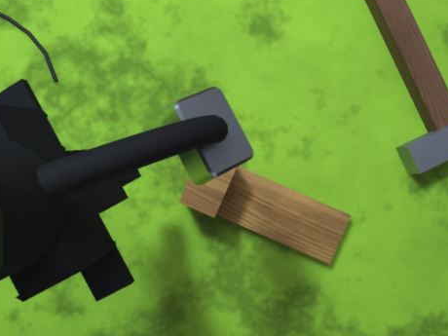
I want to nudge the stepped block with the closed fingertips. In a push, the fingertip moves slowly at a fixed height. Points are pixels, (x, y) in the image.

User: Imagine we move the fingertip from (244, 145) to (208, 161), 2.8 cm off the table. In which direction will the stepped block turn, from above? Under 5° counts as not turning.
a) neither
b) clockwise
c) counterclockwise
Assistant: c
